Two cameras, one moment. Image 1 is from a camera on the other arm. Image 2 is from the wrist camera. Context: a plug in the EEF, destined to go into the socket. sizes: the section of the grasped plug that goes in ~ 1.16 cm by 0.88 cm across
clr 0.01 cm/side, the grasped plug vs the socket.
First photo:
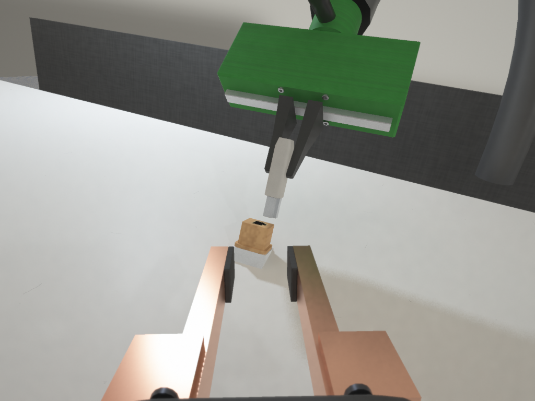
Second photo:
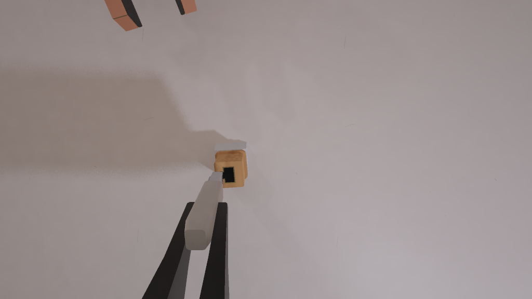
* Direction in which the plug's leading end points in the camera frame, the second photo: [-0.02, -0.31, 0.95]
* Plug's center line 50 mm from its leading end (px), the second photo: (199, 229)
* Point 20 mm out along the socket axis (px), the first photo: (264, 196)
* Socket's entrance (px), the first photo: (258, 223)
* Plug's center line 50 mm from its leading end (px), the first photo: (284, 148)
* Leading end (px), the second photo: (218, 179)
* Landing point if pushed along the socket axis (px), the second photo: (219, 174)
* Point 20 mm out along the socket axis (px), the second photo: (225, 189)
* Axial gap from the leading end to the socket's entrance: 7.1 mm
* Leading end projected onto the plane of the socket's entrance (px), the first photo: (267, 225)
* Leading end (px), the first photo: (269, 216)
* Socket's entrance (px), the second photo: (229, 175)
